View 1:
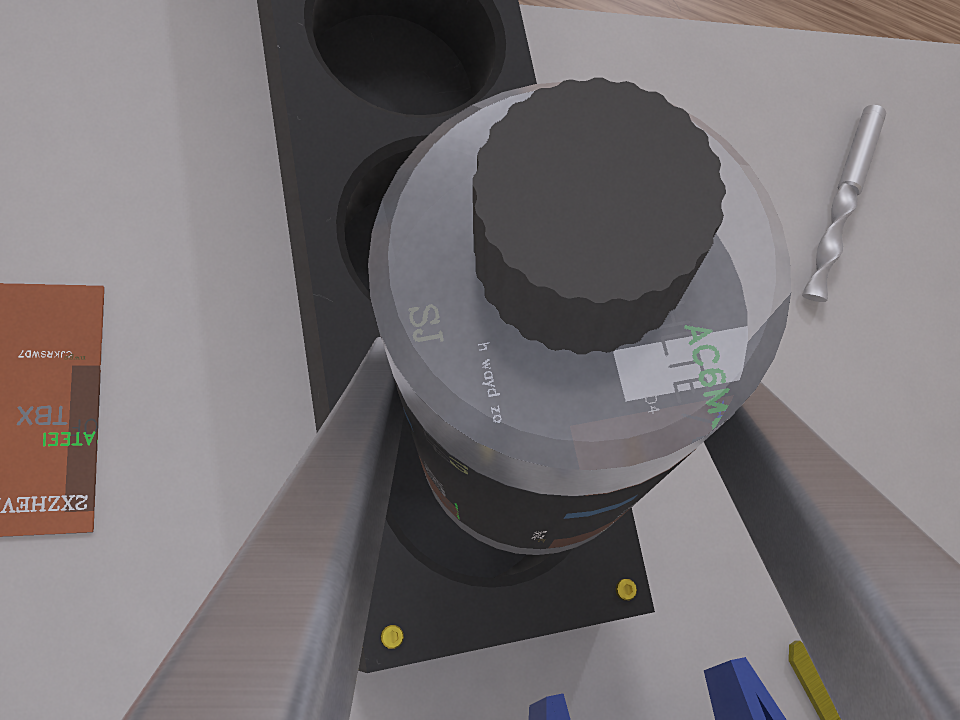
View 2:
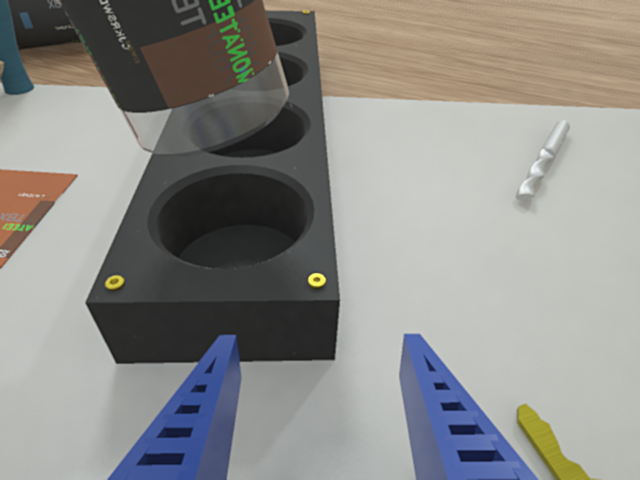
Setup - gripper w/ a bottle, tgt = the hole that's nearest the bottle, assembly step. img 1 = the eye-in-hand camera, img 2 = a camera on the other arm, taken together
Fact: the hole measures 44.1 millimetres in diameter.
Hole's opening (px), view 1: (489,466)
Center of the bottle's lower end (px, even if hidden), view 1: (532,443)
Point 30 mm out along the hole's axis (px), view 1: (537,436)
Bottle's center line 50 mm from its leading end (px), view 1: (555,351)
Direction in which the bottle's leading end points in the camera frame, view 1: [0.00, 0.31, 0.95]
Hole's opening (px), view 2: (232,209)
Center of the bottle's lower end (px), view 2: (216,119)
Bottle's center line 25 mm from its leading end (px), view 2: (172,13)
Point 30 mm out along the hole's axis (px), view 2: (219,115)
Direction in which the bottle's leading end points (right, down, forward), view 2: [0.24, 0.75, 0.62]
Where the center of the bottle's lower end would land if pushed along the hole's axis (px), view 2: (229,211)
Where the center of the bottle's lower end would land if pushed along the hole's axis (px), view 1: (486,471)

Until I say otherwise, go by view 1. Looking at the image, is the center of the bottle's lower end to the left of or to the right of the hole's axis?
Left

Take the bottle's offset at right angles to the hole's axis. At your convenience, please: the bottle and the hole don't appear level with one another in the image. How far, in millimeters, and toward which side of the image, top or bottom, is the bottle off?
Toward the bottom, 1 mm

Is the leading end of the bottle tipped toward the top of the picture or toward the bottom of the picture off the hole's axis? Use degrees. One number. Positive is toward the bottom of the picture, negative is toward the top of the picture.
1

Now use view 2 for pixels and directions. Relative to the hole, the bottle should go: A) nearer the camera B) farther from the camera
B

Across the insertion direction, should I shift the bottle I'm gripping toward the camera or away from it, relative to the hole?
I should shift it away from the camera.

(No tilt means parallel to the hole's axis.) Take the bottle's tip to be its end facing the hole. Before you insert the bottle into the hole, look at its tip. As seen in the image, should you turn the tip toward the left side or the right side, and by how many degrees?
The left side, 14 degrees

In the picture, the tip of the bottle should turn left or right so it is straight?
left
